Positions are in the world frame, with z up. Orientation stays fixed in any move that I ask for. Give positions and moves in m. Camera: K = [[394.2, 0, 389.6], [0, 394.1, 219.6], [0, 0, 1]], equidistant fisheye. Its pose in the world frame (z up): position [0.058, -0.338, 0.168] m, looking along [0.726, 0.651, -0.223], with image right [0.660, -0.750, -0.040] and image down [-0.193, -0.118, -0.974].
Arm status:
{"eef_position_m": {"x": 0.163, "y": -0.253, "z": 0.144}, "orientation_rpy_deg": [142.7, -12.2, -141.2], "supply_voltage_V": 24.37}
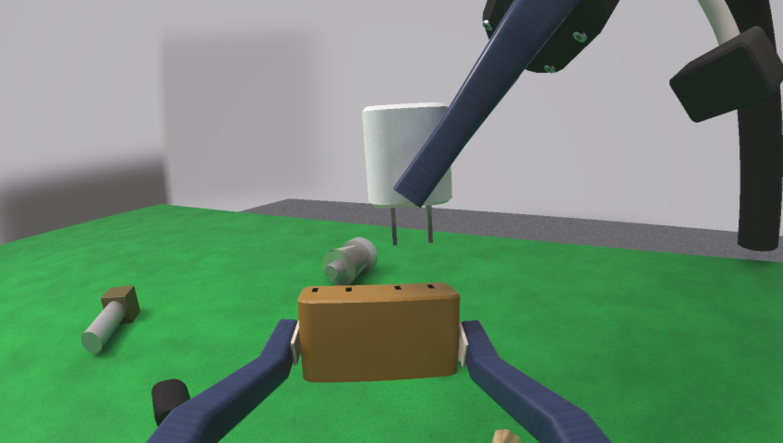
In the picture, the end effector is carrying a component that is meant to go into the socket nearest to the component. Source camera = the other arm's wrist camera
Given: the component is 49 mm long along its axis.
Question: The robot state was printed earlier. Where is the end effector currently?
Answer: {"x": 0.163, "y": -0.253, "z": 0.144}
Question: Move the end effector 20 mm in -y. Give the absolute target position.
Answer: {"x": 0.163, "y": -0.273, "z": 0.144}
